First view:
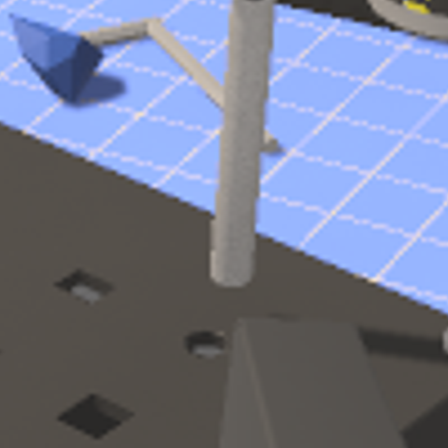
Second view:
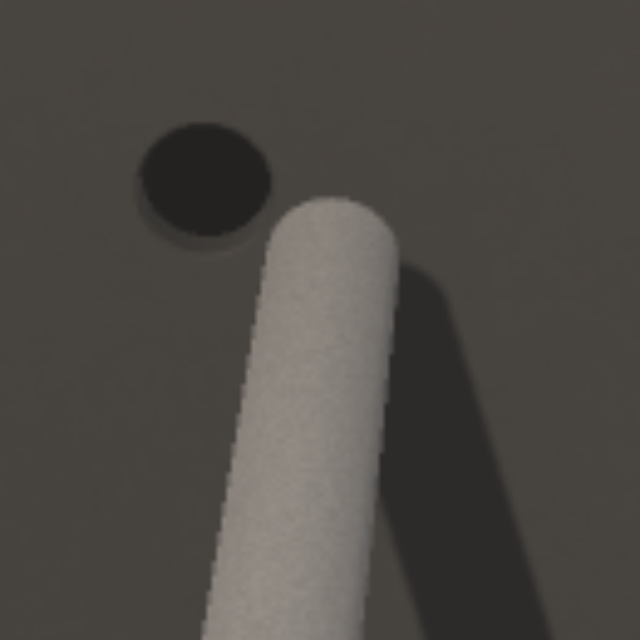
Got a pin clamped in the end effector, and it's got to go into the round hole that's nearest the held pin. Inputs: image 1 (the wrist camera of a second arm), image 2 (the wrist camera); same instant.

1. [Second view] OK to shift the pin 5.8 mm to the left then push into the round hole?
Not yet. Tilt the pin's back end 3.0° to the right and 6.0° toward the viewer, pivoting on its leading end. Then make that move, and push it straight in.
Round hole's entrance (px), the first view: [206, 342]
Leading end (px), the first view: [230, 275]
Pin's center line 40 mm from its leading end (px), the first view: [251, 28]
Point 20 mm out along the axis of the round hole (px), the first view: [206, 218]
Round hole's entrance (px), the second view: [205, 191]
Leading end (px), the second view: [333, 256]
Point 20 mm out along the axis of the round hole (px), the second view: [193, 340]
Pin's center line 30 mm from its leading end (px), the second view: [289, 588]
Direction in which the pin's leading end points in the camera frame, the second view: [0.01, -0.55, 0.84]
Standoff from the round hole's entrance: 8.0 mm
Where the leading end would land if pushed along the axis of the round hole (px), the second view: [333, 199]
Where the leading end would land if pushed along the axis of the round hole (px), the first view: [230, 324]
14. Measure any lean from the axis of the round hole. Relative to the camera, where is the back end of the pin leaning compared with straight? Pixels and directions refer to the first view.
Toward the camera
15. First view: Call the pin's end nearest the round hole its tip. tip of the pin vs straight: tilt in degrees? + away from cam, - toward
+5.9°
